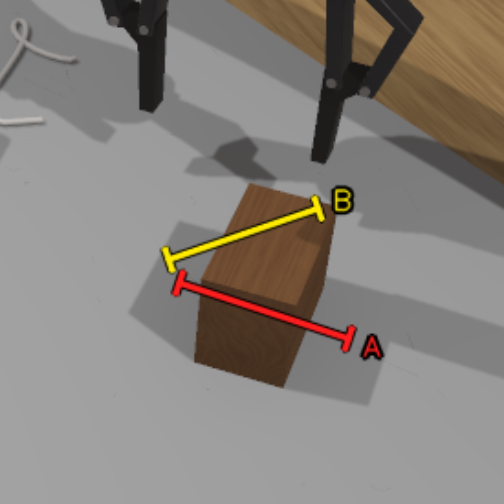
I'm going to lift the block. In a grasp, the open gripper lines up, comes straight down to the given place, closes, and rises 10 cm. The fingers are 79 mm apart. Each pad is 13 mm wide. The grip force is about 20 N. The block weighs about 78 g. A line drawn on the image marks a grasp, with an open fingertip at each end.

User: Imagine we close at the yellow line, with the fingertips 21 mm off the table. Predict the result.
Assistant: It slips out as the fingers close.
